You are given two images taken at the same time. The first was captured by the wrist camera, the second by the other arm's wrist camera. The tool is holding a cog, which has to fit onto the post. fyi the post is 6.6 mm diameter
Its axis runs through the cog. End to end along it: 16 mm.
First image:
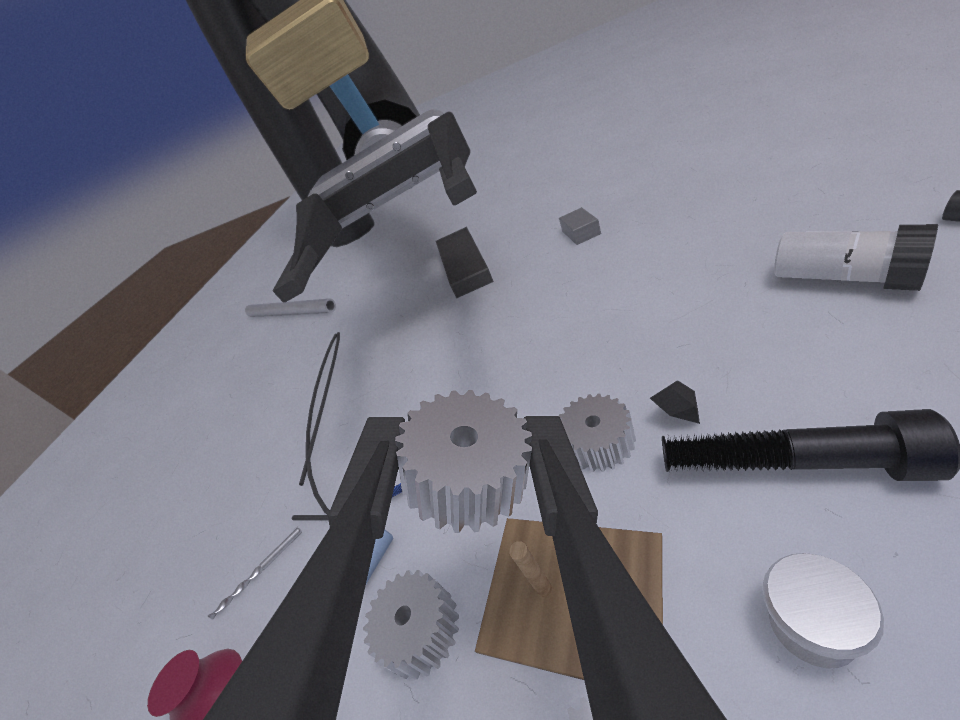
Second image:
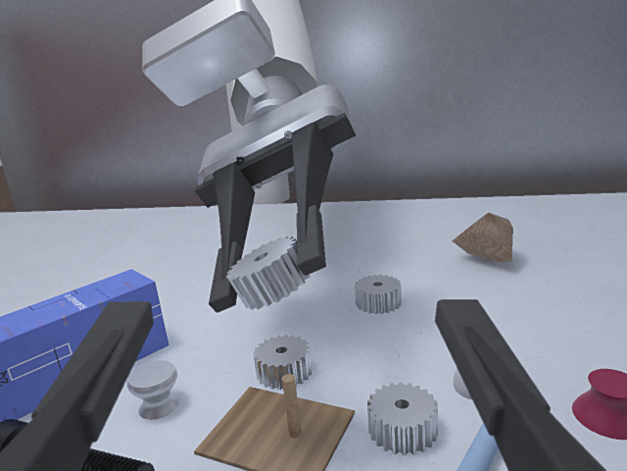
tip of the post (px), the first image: (518, 550)
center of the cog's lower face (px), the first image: (464, 474)
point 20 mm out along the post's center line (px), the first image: (499, 523)
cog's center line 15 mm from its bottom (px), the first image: (464, 439)
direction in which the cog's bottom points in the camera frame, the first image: [-0.02, 0.78, 0.63]
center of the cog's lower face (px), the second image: (277, 286)
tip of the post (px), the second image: (288, 378)
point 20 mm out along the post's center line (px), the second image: (284, 343)
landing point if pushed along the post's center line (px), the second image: (289, 377)
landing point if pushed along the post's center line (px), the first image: (517, 552)

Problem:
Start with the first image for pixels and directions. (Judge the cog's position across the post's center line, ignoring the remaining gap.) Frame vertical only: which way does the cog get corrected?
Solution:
Toward the top

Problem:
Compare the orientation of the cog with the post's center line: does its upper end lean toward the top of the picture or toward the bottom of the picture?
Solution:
up

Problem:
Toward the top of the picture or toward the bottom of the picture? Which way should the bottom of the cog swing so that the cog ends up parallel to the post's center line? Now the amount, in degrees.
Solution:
up, 2°

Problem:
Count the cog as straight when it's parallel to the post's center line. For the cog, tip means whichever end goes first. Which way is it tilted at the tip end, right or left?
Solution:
left

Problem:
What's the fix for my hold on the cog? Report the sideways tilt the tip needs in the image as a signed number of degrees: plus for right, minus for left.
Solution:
22°
